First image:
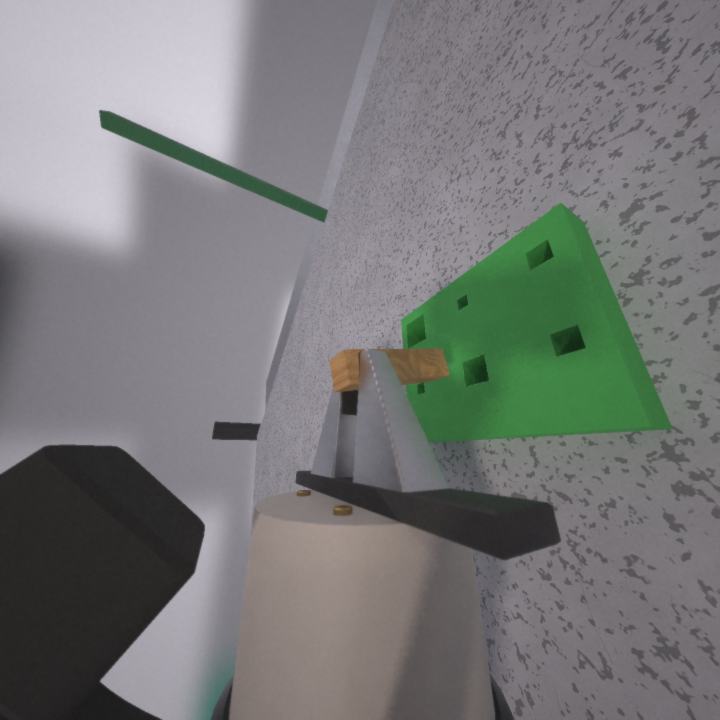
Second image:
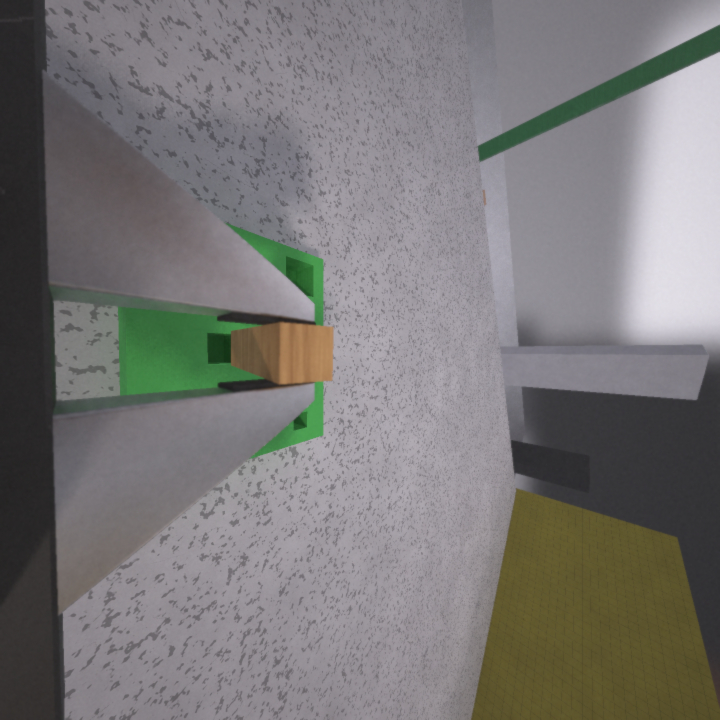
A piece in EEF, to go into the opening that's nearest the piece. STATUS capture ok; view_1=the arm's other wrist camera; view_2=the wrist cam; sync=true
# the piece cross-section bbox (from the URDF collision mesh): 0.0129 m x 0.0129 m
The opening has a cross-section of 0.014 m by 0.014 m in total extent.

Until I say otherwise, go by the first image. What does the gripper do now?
Tilt the piece's tail end 10° toward the top of the picture and 7° further from the camera, pivoting on its tip. Move the piece 1 mm toward the top of the picture and 1 mm further from the camera. Then guide it straight in.
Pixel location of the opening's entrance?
(474, 371)
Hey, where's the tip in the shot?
(435, 365)
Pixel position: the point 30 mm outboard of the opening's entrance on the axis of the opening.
(432, 362)
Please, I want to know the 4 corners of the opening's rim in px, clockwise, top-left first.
(462, 362), (483, 354), (488, 380), (465, 386)
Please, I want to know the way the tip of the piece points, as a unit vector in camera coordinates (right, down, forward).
[0.85, -0.03, 0.53]
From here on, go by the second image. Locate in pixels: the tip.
(249, 348)
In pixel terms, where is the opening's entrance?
(224, 348)
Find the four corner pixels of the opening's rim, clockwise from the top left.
(207, 332), (239, 334), (239, 363), (208, 364)
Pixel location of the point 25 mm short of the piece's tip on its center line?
(269, 350)
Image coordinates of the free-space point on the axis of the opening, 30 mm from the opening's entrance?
(255, 348)
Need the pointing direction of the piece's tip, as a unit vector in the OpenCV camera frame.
[-0.60, -0.06, 0.80]
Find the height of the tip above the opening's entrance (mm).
28
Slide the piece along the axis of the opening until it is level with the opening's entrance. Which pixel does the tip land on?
(221, 348)
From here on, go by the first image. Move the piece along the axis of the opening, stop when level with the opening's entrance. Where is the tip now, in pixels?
(475, 373)
